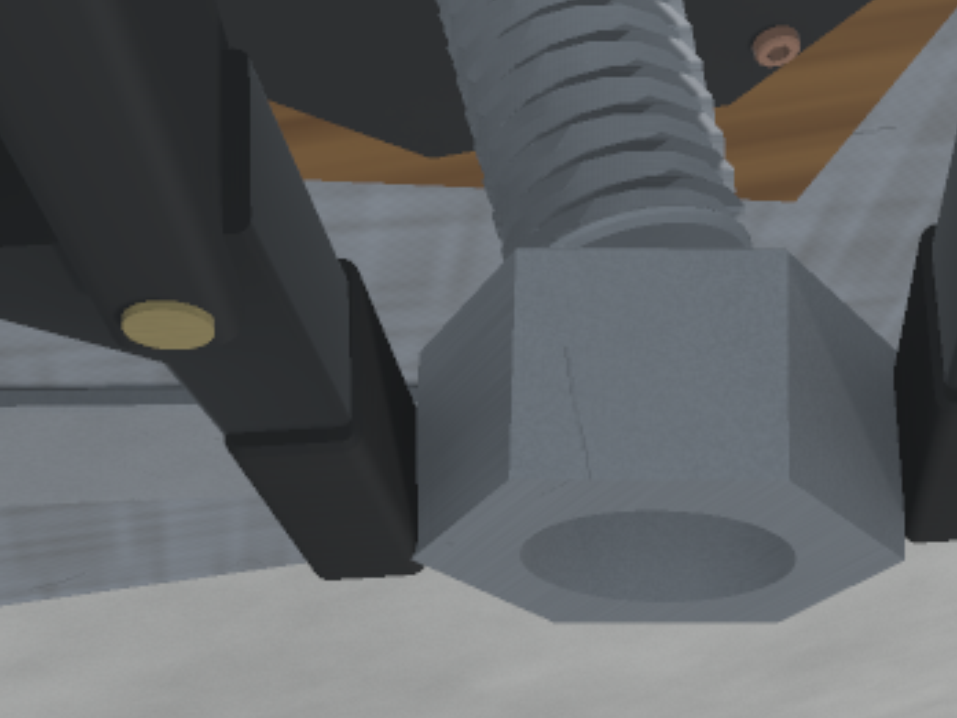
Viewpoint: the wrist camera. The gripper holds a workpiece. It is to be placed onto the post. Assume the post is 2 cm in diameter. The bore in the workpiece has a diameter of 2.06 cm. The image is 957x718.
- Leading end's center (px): [660, 349]
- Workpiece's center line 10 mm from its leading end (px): [659, 471]
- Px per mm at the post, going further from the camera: 6.0
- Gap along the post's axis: 6.6 mm
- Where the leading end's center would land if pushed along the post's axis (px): [639, 273]
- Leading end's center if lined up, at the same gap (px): [658, 362]
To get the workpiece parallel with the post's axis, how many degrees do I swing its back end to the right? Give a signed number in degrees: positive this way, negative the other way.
15
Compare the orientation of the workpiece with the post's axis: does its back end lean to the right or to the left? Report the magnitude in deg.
15° left
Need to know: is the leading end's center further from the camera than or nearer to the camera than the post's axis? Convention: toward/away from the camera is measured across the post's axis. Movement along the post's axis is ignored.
Nearer
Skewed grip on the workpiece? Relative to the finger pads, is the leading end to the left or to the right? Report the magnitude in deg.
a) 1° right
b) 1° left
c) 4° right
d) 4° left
c
